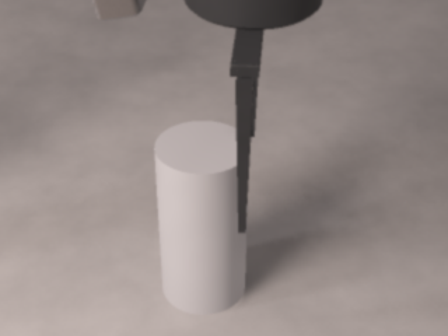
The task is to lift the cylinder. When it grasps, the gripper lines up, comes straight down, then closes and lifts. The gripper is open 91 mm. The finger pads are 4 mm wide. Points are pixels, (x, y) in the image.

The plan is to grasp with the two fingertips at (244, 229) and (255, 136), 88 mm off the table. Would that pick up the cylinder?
No
